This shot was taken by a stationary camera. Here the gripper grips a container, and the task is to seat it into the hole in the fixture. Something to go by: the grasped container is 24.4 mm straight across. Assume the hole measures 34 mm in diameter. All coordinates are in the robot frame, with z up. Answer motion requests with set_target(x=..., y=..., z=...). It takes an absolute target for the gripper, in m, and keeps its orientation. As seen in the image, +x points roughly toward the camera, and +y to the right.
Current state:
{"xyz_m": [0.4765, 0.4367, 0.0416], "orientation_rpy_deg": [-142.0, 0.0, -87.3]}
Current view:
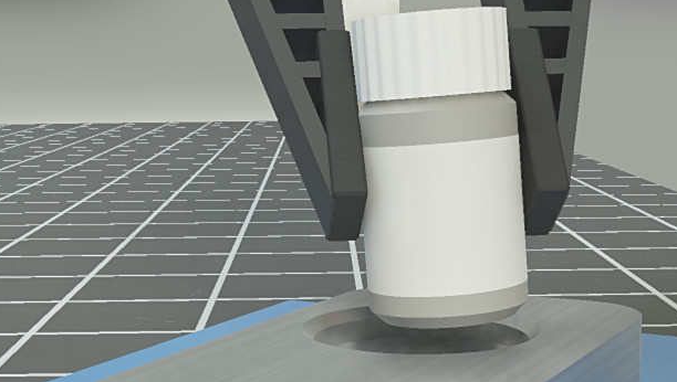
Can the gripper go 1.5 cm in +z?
set_target(x=0.4765, y=0.4367, z=0.0566)
